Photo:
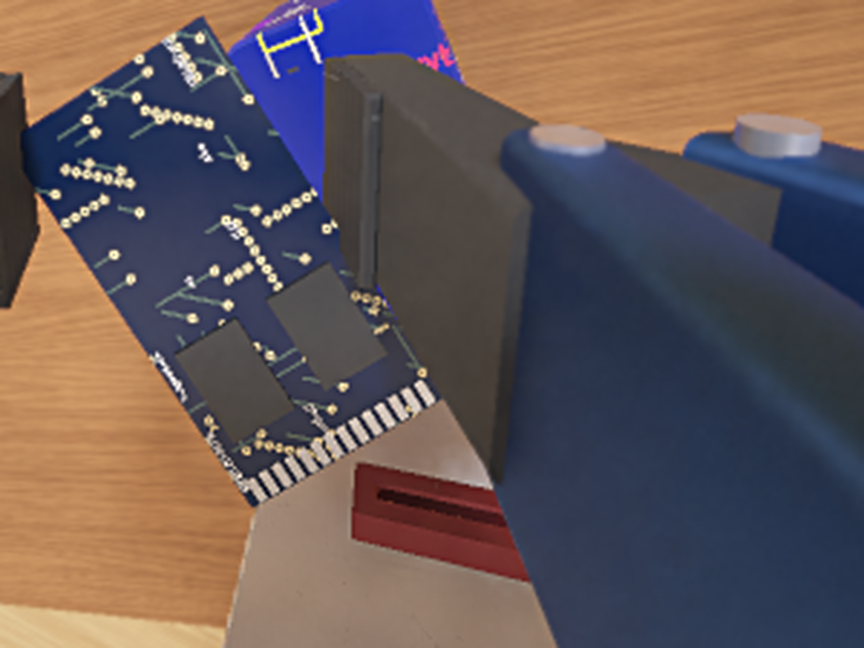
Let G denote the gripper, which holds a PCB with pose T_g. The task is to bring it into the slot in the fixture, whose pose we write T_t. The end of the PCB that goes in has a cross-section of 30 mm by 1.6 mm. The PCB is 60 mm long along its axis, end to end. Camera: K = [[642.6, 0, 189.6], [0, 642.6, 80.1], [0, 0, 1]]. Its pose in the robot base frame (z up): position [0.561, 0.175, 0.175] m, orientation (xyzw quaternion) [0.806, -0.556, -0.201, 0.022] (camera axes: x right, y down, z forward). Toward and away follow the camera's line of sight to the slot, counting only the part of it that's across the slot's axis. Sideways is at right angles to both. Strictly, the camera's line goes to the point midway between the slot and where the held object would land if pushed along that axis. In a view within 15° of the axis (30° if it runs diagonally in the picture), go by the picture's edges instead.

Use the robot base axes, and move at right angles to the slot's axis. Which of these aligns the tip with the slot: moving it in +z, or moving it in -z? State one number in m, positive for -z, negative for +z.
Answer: 0.009

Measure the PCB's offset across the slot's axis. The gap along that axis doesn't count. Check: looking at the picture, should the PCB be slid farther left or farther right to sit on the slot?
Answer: Farther right

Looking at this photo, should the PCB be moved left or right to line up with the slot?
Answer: It should be moved right.

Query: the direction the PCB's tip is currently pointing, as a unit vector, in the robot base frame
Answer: [-0.61, -0.79, -0.02]

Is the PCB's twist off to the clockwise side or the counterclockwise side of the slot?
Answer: counterclockwise

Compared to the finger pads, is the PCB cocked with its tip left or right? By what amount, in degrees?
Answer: 30° right

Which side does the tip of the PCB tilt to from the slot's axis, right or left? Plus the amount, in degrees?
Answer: 31° right

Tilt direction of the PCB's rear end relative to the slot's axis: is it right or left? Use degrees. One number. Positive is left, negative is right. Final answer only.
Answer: 31

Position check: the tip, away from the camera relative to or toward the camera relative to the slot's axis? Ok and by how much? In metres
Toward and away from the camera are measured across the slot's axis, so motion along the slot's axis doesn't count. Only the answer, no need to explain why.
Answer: 0.010 m toward

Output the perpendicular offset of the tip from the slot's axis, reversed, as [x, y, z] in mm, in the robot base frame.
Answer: [7.0, -18.2, -9.0]
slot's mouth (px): (488, 514)
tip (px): (347, 450)
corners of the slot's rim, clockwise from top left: (378, 484), (608, 534), (613, 549), (377, 496)
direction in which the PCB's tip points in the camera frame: [0.54, 0.84, 0.09]
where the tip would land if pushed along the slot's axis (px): (344, 537)
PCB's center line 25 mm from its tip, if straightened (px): (351, 286)
